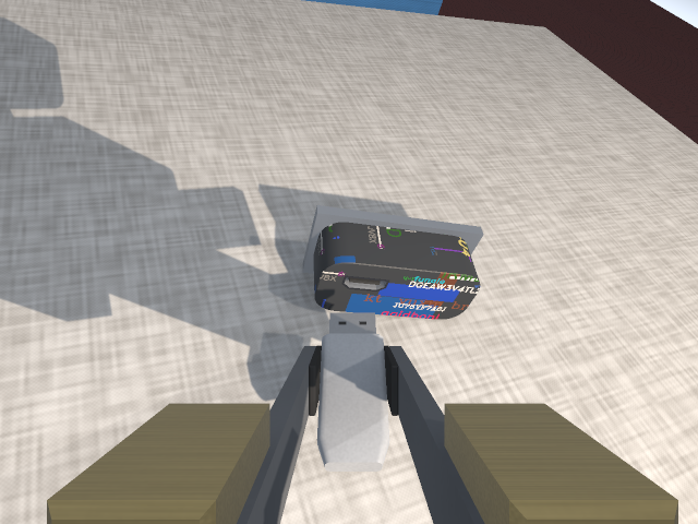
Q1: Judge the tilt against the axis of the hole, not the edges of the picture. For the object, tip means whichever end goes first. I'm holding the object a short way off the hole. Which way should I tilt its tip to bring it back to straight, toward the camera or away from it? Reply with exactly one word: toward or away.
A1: toward

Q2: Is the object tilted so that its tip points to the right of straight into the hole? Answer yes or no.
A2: yes

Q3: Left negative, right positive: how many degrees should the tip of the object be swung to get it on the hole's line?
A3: -4°

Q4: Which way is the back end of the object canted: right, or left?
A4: It's canted left.

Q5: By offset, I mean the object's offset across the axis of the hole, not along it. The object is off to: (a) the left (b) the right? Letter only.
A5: a

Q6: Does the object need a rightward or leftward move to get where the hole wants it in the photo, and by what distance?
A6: Rightward, 5.2 mm

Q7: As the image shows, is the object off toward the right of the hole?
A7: No

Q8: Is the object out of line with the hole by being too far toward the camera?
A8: Yes

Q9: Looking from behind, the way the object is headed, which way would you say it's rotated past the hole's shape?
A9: Counterclockwise.

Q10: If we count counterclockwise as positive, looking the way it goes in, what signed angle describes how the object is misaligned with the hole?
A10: 13°
